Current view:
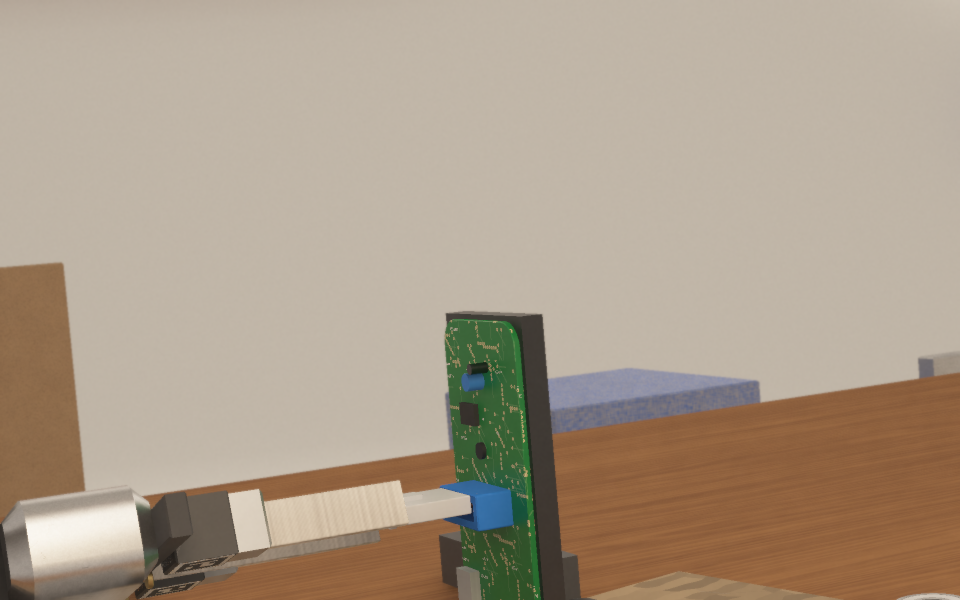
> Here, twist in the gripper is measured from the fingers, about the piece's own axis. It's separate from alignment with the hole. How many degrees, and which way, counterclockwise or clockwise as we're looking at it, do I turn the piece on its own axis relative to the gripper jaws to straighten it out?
19 degrees counterclockwise

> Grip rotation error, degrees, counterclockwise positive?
-19°

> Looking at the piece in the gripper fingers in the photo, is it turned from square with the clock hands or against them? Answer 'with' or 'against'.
with

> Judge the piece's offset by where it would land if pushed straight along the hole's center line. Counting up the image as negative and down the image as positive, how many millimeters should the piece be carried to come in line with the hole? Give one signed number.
+2.4 mm
